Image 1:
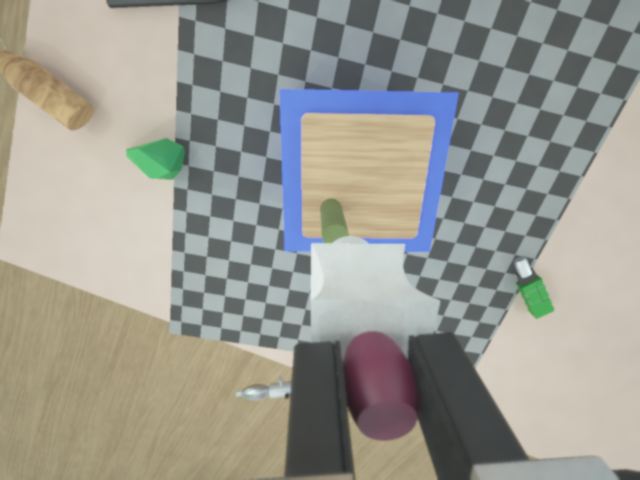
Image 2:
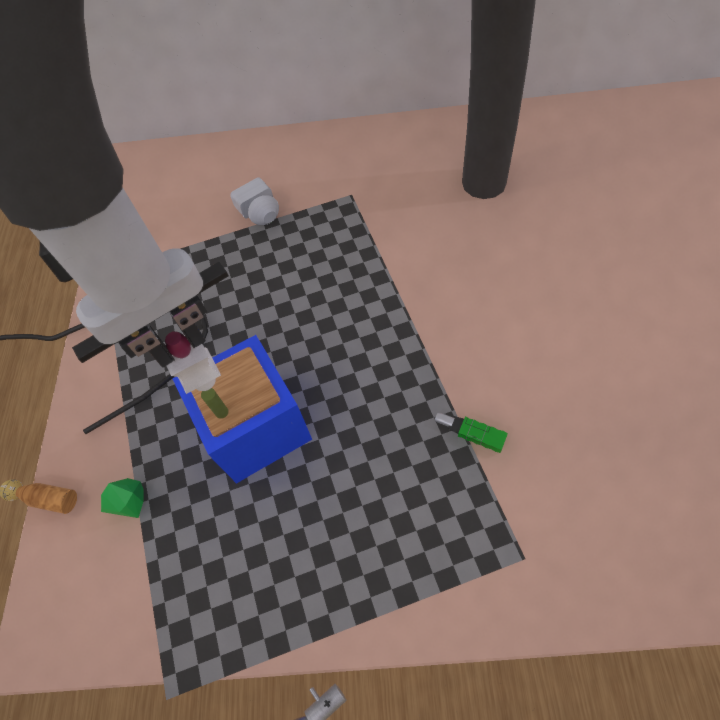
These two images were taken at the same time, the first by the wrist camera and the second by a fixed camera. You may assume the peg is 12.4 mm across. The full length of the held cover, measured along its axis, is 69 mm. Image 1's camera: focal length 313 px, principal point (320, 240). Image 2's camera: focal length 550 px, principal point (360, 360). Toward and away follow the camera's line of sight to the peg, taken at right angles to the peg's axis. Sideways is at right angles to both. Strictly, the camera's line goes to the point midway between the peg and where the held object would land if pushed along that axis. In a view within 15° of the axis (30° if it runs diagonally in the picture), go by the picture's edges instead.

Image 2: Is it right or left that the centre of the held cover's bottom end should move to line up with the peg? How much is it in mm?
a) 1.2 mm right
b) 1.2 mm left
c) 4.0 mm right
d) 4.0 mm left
d
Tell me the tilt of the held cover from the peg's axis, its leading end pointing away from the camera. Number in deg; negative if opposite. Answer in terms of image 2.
0
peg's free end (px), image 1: (335, 237)
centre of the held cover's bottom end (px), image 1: (349, 257)
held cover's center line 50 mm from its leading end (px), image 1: (370, 350)
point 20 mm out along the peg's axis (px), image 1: (339, 258)
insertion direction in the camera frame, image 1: [-0.02, -0.41, 0.91]
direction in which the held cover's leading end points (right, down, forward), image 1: [-0.02, -0.41, 0.91]
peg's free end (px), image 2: (208, 394)
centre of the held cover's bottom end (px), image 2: (204, 381)
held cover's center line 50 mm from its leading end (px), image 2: (182, 351)
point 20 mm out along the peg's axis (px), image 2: (200, 383)
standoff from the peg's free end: 19.7 mm
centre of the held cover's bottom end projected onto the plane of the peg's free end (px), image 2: (212, 391)
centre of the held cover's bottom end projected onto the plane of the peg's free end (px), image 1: (344, 236)
